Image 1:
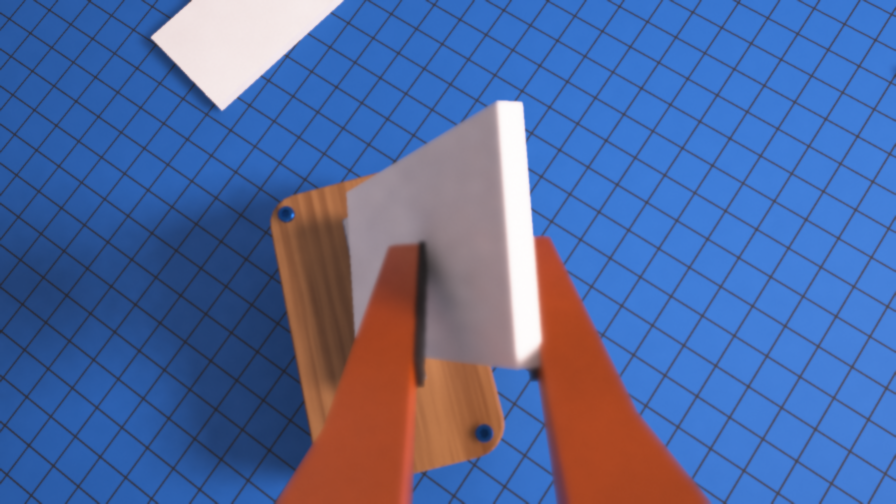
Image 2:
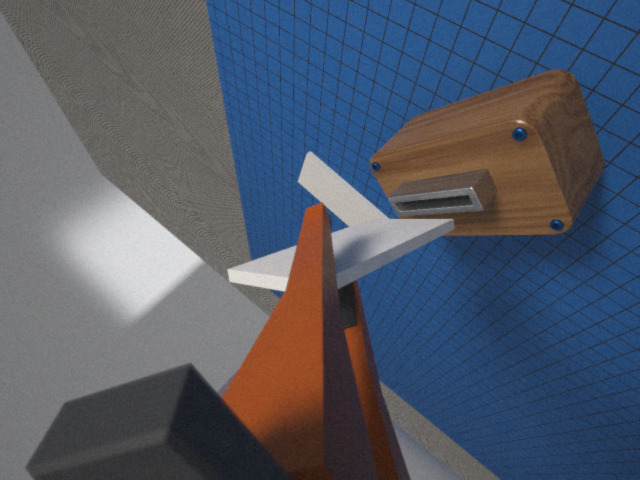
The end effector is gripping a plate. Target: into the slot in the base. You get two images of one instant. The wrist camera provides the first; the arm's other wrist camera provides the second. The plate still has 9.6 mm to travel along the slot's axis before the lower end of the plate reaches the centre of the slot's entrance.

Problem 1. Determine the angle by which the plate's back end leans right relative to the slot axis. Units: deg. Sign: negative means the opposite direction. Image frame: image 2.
-14
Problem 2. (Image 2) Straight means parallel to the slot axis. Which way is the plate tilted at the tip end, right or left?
Right
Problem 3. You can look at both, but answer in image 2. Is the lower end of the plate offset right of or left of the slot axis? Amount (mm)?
left, 1.0 mm
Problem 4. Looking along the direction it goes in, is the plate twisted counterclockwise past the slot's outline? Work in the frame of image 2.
No.
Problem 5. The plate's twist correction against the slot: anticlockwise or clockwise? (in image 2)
The twist correction is anticlockwise.
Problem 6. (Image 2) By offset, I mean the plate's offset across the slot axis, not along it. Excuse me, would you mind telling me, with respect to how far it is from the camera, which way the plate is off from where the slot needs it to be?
Too far from the camera
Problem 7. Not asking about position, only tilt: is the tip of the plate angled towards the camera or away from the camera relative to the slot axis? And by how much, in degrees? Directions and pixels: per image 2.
away, 26°
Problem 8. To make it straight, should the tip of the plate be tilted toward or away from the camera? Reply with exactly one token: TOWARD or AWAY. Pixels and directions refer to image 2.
TOWARD
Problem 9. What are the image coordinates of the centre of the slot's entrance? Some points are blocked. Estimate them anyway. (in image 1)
[380, 295]
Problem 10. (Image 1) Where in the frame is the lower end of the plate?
[359, 270]
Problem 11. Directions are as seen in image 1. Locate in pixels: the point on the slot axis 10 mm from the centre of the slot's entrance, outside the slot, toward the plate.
[373, 289]
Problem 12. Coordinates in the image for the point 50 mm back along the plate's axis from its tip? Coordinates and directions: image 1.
[438, 251]
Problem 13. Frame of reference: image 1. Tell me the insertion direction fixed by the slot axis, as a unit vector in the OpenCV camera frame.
[0.09, 0.22, 0.97]
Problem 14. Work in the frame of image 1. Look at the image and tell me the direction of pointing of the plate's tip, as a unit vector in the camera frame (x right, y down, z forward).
[-0.40, 0.09, 0.91]
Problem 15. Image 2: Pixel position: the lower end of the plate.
[410, 223]
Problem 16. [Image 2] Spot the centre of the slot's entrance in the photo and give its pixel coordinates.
[430, 204]
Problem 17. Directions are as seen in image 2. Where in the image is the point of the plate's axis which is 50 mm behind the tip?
[336, 254]
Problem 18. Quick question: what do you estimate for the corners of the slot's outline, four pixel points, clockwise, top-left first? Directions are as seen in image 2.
[394, 203], [468, 195], [473, 205], [399, 211]
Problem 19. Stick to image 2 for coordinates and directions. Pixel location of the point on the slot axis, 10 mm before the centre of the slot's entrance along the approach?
[417, 219]
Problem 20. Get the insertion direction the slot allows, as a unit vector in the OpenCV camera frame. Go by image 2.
[0.63, -0.64, 0.43]
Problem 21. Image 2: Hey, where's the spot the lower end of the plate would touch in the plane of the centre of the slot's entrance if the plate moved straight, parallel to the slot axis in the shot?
[422, 209]
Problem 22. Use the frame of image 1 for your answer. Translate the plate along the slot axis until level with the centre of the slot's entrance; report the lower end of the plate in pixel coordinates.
[366, 277]
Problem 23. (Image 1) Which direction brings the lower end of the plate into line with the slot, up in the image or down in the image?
down
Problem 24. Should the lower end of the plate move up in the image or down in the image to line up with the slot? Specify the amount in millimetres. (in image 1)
down, 4.8 mm
